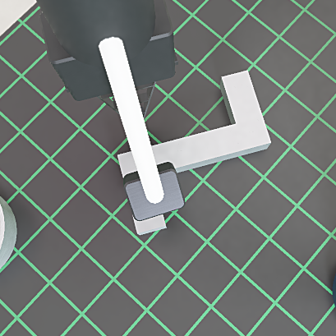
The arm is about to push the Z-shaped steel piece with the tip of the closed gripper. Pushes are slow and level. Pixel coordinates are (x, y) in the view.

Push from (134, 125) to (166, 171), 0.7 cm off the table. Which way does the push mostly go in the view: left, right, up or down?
down

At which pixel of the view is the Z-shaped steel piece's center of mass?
(194, 151)

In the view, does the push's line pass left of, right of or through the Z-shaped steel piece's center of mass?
Left of it

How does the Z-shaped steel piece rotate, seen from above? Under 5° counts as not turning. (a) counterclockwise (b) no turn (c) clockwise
a
